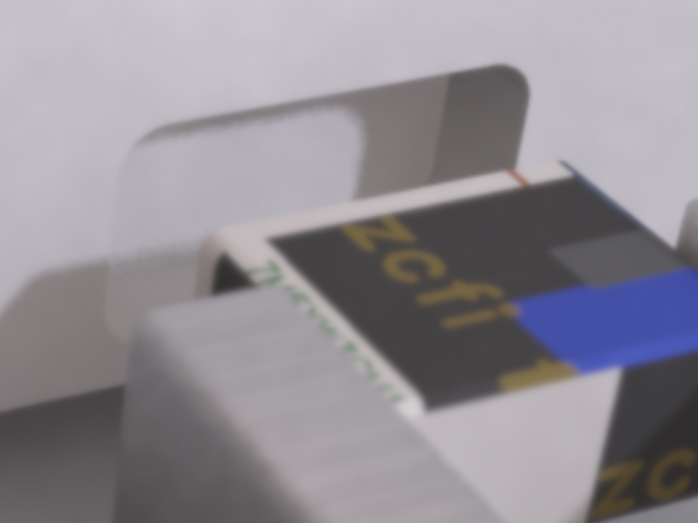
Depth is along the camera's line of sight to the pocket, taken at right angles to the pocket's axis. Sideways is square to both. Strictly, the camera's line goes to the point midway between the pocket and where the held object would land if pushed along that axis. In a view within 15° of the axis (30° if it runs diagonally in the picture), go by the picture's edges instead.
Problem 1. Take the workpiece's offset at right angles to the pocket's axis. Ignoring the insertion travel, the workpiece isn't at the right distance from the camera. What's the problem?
It's too close to the camera.
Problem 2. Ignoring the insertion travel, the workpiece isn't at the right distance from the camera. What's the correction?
Move it farther from the camera.
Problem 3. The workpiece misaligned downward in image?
Yes
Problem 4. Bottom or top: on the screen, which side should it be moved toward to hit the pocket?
top
